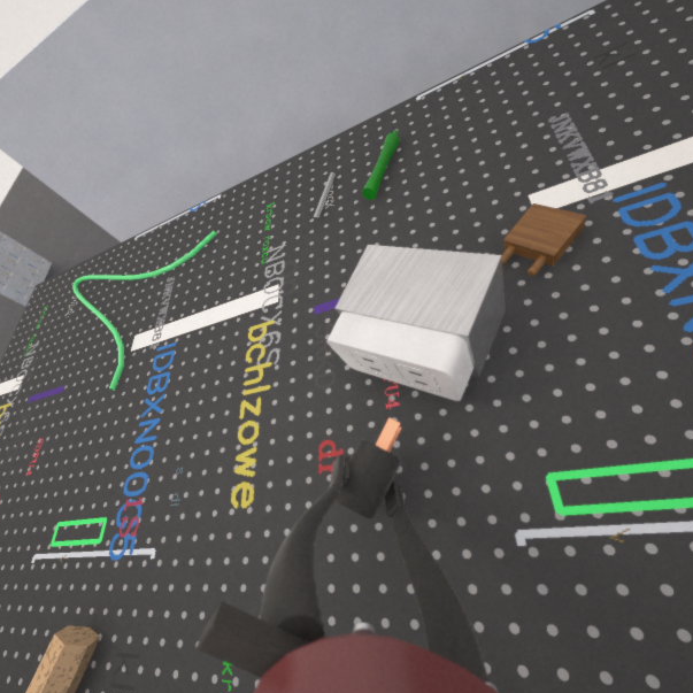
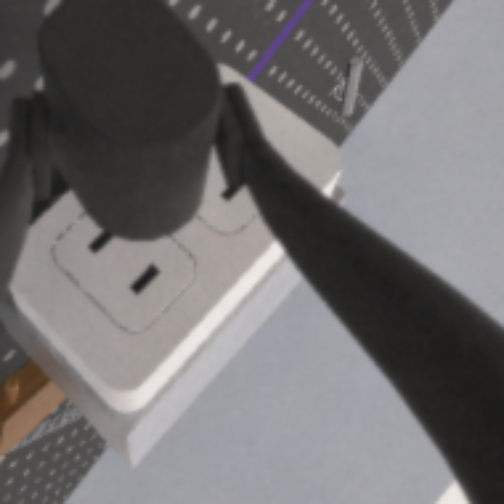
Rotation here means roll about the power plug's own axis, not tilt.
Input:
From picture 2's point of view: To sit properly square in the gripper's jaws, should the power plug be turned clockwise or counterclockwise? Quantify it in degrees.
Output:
clockwise, 26.4°
